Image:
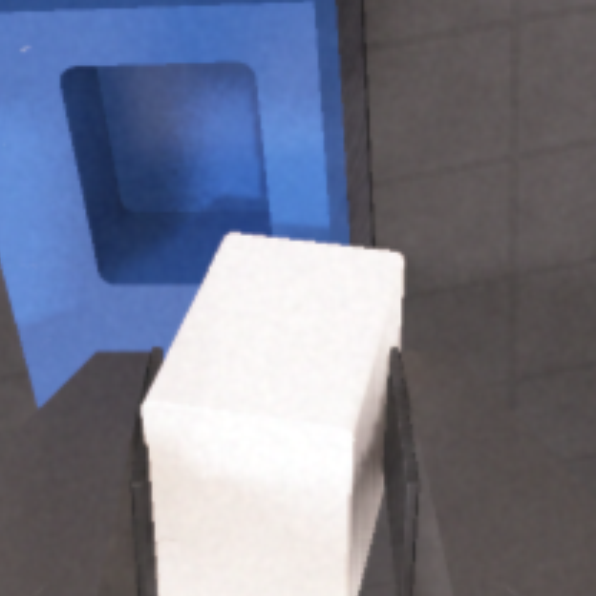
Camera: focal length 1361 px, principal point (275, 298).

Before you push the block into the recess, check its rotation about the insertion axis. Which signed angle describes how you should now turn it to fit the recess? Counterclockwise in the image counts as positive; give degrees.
+3°

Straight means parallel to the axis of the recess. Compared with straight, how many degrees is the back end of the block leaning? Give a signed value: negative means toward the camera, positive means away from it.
-2°

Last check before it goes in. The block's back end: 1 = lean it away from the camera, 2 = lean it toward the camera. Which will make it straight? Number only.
1

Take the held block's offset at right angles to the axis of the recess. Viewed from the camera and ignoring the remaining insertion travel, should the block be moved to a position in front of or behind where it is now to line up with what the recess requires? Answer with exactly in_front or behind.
in_front

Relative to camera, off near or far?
Far

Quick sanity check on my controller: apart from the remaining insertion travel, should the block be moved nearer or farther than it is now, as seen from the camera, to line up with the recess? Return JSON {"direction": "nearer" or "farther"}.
{"direction": "nearer"}

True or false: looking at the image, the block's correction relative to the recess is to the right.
False

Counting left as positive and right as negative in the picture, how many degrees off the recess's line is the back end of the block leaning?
9°

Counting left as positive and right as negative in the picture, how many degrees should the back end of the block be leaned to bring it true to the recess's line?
-9°
